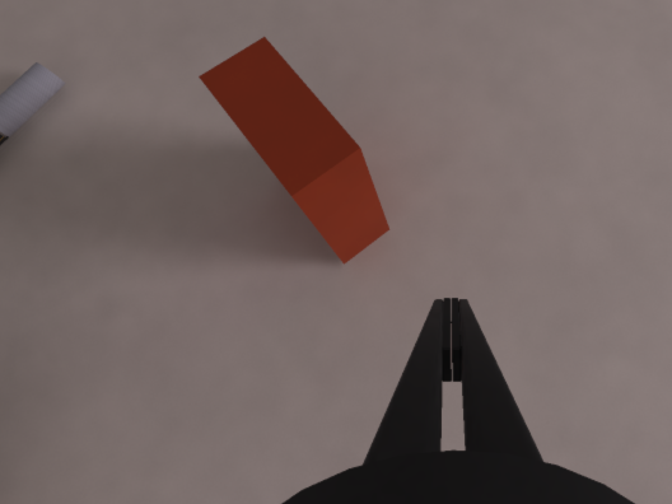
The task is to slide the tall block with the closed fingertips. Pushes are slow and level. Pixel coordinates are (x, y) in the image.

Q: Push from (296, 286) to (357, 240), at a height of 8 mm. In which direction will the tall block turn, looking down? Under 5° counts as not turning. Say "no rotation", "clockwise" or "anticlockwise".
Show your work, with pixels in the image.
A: In the image, it goes mostly right.
The center of mass is at (309, 165). Projected to the push's height, it's at (328, 196).
The push's line passes below the center of mass.
Pushing right, below the center of mass, turns it counterclockwise.
Answer: anticlockwise
